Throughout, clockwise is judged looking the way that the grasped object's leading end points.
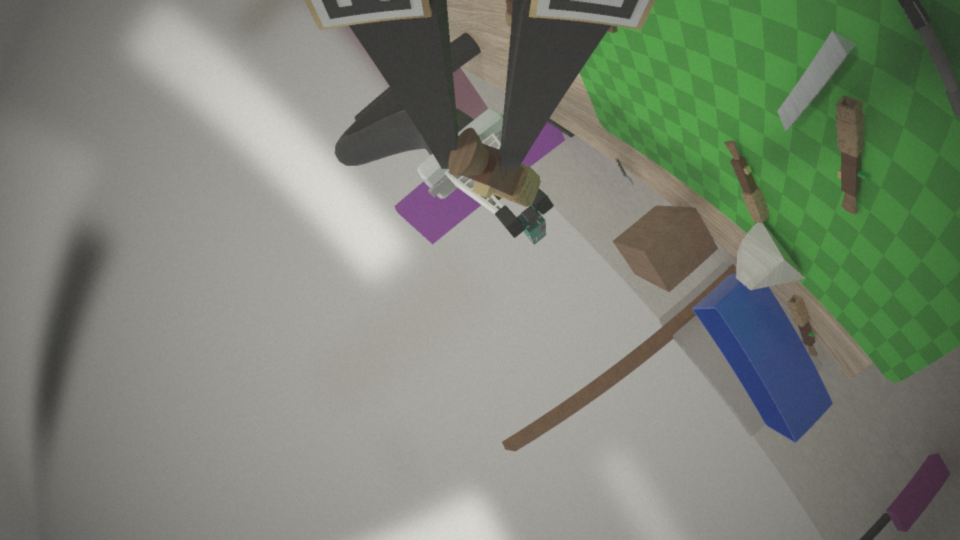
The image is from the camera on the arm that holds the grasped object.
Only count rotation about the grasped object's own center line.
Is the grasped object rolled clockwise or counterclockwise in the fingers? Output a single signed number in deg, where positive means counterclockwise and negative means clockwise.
-23
